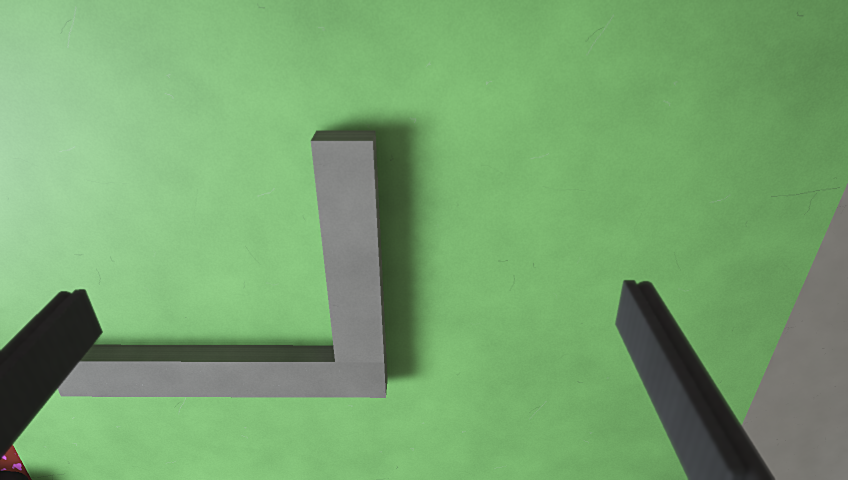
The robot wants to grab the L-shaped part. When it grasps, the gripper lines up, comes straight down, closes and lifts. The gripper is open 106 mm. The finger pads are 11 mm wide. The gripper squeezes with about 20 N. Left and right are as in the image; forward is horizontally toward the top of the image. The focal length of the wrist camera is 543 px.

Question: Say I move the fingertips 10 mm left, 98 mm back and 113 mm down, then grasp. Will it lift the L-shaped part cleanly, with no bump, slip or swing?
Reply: Yes
